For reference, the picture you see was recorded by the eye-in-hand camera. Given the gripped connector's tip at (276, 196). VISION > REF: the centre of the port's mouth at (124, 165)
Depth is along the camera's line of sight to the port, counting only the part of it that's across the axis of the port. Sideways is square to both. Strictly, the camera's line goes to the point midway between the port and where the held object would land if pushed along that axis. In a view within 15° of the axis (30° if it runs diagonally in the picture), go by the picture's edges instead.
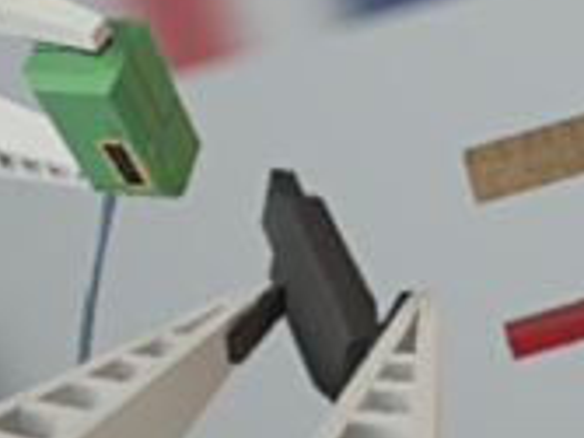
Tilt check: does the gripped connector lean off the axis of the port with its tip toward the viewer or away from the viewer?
Away
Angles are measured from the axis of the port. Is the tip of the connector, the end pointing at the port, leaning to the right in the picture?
No
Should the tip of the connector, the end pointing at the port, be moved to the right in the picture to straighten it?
Yes
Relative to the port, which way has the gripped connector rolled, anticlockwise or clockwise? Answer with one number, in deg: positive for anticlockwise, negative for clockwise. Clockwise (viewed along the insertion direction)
-26
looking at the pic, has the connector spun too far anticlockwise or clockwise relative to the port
clockwise
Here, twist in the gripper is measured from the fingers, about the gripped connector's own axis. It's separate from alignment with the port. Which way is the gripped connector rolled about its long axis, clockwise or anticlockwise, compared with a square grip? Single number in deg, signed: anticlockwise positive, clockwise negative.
-22
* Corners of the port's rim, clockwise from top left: (100, 142), (123, 144), (148, 186), (125, 184)
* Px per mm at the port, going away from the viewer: 2.8
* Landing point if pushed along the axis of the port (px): (281, 179)
